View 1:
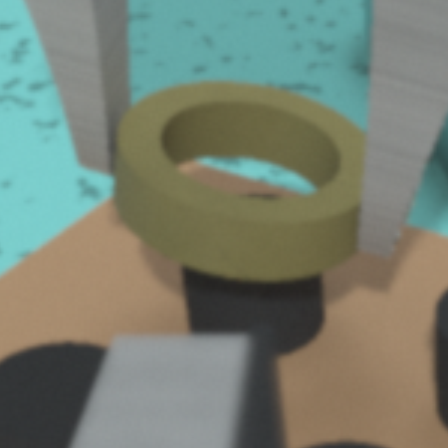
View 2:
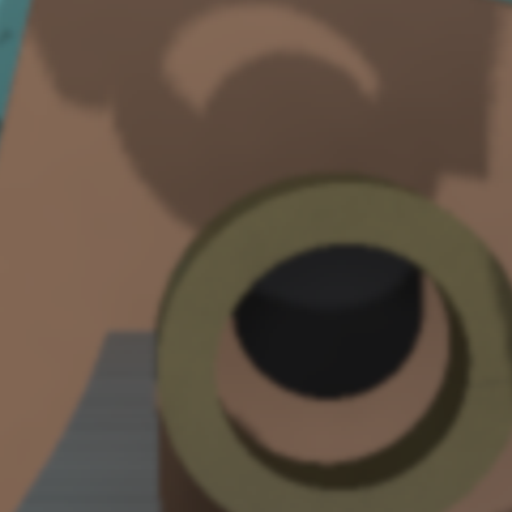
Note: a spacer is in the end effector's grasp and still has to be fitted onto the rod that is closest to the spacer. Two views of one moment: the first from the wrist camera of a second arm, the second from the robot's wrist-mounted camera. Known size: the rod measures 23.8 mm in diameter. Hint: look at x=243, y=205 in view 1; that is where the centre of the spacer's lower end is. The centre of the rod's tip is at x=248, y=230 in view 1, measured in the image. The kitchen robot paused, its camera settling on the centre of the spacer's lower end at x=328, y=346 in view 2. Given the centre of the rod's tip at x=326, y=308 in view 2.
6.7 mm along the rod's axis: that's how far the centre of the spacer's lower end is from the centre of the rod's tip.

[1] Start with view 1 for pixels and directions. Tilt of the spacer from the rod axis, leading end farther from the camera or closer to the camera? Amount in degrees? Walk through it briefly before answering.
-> If it were straight, the spacer would be seen about 59° from end-on
It's seen about 57° from end-on
Its back end leans 59 - 57 = 2° closer to the camera, so its leading end points farther from the camera
Answer: 2° farther
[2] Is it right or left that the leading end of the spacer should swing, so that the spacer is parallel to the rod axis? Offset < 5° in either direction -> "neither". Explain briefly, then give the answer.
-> Leading end at x=243, y=205
10 mm back along its center line: x=251, y=153
If it were straight, that would be at x=238, y=151
The difference has a component of 12.8 px right
At about 6.31 px/mm, that's 12.8 / 6.31 = 2.0 mm
Its back end leans asin(2.0 / 10) = 12° that way, so its leading end points left
Answer: Right
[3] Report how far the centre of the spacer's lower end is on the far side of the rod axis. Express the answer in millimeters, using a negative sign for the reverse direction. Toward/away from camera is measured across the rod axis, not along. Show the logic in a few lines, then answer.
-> View 1: leading end at x=243, y=205, rod at x=248, y=230
View 2: leading end at x=328, y=346, rod at x=326, y=308
Let g be the gap along the axis, d the offset away from view 1's camera, and s the offset to the right in view 1
s ≈ -0.5 mm
In view 1 it looks 4.1 mm out along the axis: 0.85 g + 0.53 d = 4.1
In view 2 it looks 4.3 mm out along the axis: 0.25 g - 0.79 d - 0.56 s = 4.3
Solving: g = 6.7 mm, d = -3.0 mm
Answer: -3.0
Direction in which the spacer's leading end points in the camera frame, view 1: [-0.21, 0.77, 0.60]
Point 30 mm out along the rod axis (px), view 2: x=309, y=377
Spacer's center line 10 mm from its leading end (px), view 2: x=341, y=366
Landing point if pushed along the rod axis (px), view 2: x=331, y=332
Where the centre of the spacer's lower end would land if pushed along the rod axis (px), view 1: x=246, y=240
